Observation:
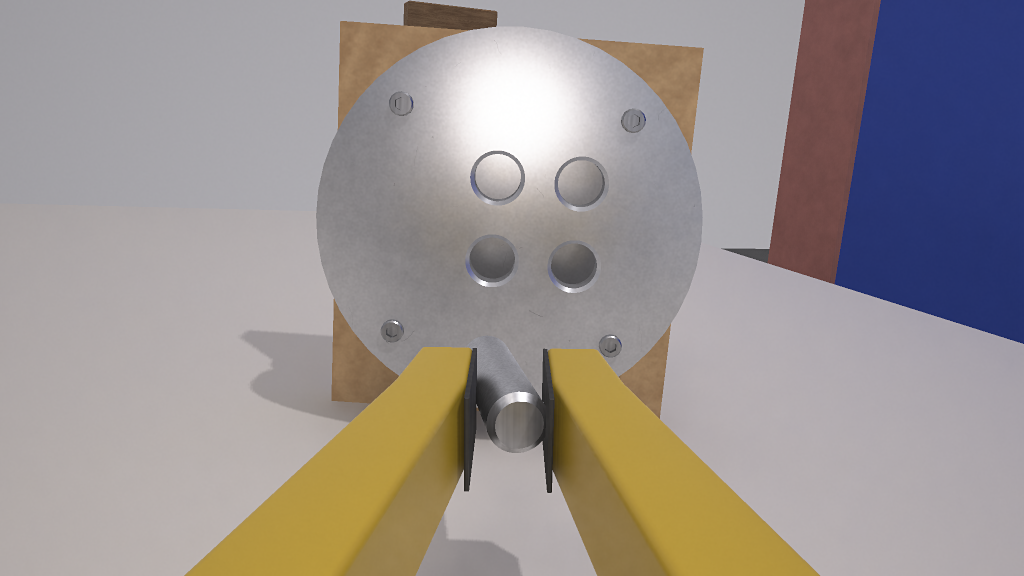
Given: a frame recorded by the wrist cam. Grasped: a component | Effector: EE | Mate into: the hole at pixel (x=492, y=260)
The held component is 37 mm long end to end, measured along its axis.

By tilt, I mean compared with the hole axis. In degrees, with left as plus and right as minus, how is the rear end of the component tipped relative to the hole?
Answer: -10°

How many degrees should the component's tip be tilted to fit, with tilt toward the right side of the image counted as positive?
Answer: 10°

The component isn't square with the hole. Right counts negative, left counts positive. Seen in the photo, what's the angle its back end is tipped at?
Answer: -10°

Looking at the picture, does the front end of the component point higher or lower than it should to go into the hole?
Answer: lower

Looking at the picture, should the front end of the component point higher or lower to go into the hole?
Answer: higher

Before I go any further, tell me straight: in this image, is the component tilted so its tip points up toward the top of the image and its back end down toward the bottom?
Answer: No

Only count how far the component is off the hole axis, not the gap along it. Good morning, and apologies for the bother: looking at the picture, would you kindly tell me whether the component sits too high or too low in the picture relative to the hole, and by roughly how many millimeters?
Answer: Too low, by 10.9 mm
